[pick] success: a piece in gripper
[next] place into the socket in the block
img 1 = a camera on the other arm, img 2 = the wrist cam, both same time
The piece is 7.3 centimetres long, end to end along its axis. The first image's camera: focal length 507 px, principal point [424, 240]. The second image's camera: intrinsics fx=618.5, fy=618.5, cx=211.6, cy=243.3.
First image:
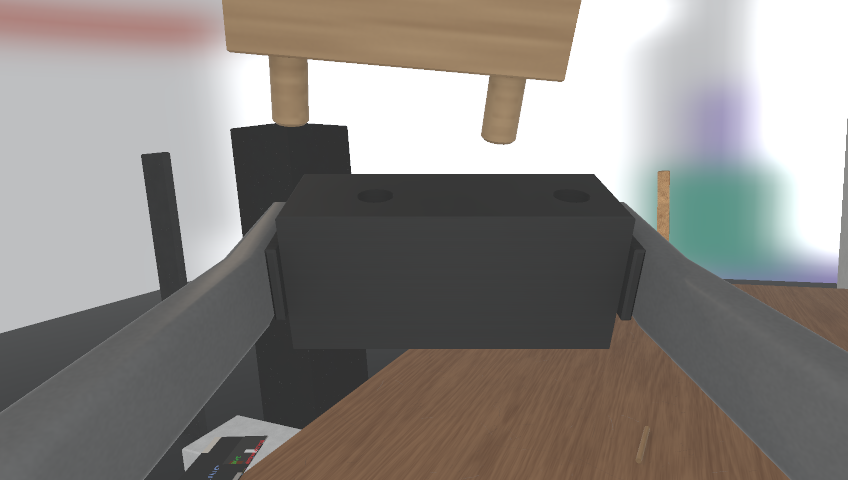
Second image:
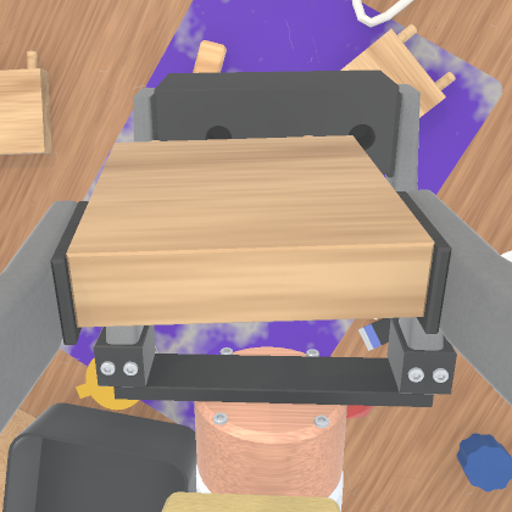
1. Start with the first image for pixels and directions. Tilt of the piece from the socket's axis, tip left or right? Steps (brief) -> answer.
Tip at [395, 131]
20 mm back along its center line: [401, 20]
If it were straight, that would be at [392, 19]
The difference has a component of 9.8 px right
At about 5.64 px/mm, that's 9.8 / 5.64 = 1.7 mm
Its back end leans asin(1.7 / 20) = 5° that way, so its tip points left
Answer: Left

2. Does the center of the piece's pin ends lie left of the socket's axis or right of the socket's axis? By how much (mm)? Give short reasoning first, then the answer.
Tip at [395, 131], socket at [473, 195]
Gap along the axis ≈ 13.3 mm
Pushed straight in, it lands at [396, 195]
Its miss has a component of 76.6 px left
Scale that way ≈ 4.84 px/mm
Offset = 76.6 / 4.84 = 15.8 mm
Answer: 15.8 mm left

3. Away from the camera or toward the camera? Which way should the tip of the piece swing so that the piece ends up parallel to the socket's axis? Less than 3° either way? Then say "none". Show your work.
Tip at [395, 131]
20 mm back along its center line: [401, 20]
If it were straight, that would be at [392, 19]
The difference has a component of 0.4 px toward the camera
At about 0.51 px/mm, that's 0.4 / 0.51 = 0.8 mm
Its back end leans asin(0.8 / 20) = 2° that way, so its tip points away from the camera
Answer: none

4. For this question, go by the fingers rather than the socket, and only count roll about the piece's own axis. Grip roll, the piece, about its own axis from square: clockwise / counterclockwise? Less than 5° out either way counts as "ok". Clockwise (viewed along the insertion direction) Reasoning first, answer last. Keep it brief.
Across its tip, its midline runs from [273, 121] to [514, 141]
Square in the fingers, that would run from [273, 121] to [514, 141]
So it's rolled about 0°
Answer: ok
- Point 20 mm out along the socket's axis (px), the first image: [478, 96]
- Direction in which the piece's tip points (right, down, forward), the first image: [-0.09, 0.87, 0.48]
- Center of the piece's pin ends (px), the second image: [231, 149]
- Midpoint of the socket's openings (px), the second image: [289, 138]
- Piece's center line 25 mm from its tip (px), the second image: [236, 182]
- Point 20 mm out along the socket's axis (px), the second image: [292, 157]
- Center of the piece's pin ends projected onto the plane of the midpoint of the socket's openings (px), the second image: [233, 137]
